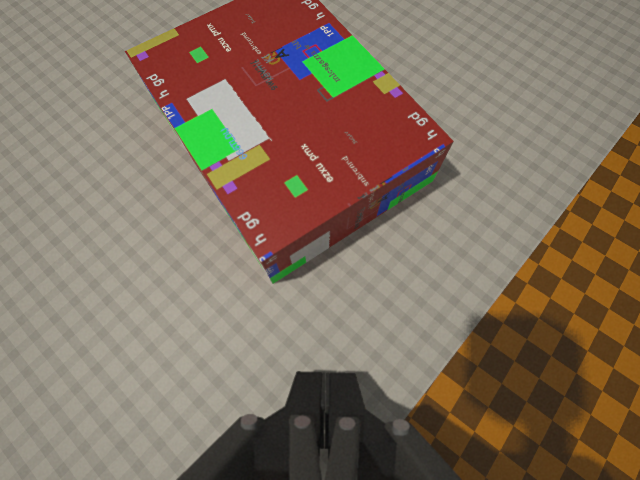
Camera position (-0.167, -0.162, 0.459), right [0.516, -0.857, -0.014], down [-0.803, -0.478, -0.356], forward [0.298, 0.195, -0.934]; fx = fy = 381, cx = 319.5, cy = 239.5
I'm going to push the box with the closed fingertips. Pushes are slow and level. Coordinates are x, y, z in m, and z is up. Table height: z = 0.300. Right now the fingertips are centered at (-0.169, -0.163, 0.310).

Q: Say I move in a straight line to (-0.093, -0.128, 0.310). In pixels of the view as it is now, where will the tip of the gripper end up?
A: (346, 189)

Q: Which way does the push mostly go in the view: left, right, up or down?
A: up

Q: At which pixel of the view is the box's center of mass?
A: (283, 118)

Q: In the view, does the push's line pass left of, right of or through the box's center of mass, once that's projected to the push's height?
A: Right of it

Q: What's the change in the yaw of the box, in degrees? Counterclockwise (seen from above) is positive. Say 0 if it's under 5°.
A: 10
